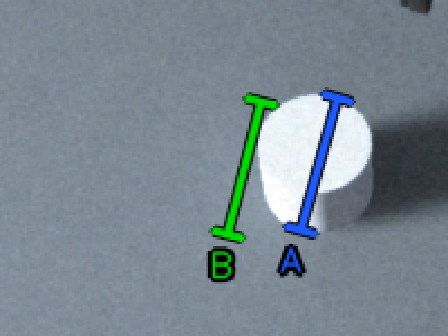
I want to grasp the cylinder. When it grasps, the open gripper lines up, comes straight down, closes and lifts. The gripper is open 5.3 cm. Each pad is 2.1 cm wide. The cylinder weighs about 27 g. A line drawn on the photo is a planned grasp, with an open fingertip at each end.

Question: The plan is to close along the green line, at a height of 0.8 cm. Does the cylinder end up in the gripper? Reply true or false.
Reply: false
